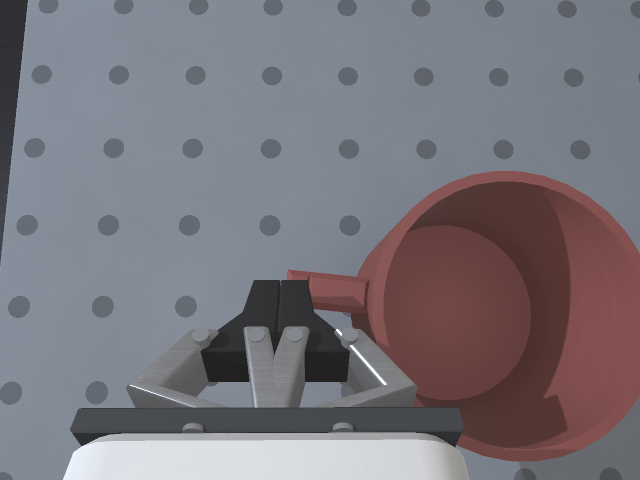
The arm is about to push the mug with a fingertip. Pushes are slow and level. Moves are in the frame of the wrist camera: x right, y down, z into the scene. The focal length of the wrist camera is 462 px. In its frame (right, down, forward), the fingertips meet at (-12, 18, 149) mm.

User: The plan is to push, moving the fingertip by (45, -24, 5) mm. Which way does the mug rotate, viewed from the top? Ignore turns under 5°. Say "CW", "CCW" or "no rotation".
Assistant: CW

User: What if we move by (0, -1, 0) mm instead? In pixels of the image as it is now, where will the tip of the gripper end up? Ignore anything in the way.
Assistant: (281, 293)

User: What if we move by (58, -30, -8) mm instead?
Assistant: (470, 202)
